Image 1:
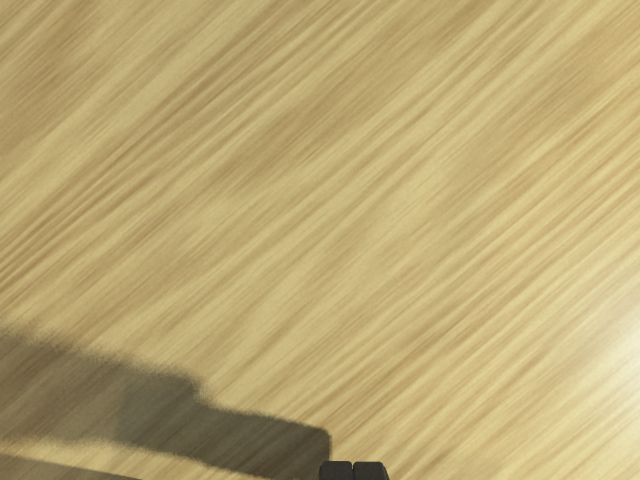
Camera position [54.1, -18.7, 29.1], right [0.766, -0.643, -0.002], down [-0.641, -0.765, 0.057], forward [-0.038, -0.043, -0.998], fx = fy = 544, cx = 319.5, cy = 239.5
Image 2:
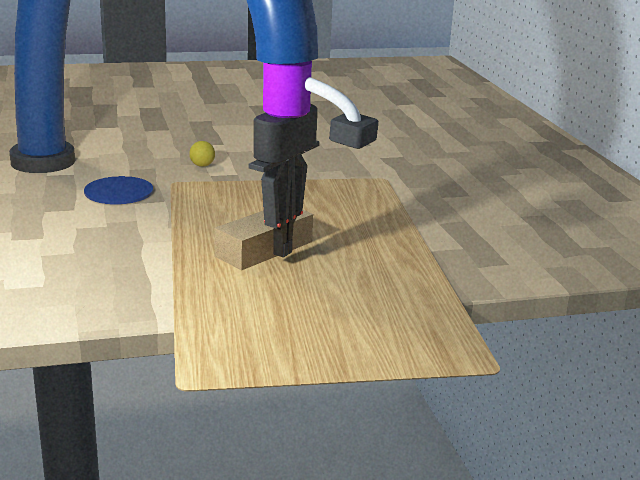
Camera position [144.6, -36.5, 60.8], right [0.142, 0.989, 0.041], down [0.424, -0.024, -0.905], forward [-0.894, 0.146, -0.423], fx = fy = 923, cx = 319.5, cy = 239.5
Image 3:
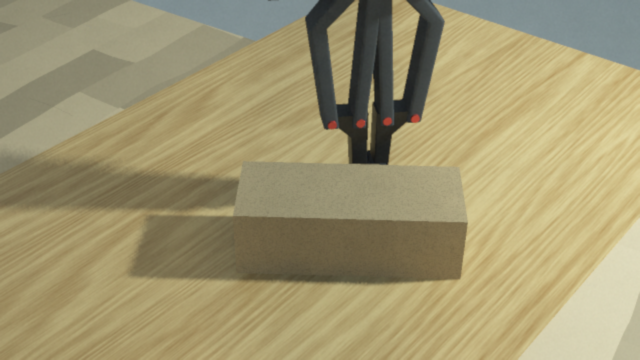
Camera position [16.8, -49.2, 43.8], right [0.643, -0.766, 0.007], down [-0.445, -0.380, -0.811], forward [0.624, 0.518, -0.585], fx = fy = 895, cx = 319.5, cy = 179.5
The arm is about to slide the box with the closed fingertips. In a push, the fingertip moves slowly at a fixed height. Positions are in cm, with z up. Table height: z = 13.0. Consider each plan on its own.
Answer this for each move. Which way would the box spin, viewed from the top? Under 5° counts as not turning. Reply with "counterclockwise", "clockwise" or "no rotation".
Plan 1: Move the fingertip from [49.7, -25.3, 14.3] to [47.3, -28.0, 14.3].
clockwise
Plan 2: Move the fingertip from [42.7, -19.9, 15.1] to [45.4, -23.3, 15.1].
clockwise
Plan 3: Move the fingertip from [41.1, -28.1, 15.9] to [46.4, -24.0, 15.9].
clockwise
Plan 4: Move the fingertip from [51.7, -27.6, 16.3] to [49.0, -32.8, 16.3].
clockwise
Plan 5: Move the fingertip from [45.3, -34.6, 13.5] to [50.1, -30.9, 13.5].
counterclockwise
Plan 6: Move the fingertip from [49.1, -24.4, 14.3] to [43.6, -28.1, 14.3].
counterclockwise
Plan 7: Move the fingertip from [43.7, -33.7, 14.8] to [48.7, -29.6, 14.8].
counterclockwise
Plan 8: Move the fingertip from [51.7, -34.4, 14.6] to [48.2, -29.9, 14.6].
no rotation
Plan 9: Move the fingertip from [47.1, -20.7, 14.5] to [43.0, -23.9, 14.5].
counterclockwise
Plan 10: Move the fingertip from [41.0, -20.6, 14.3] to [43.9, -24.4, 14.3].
no rotation
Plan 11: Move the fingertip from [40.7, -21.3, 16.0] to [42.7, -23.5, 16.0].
no rotation
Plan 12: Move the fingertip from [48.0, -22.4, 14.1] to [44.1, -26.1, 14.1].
counterclockwise
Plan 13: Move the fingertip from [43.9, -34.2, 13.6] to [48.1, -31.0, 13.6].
counterclockwise
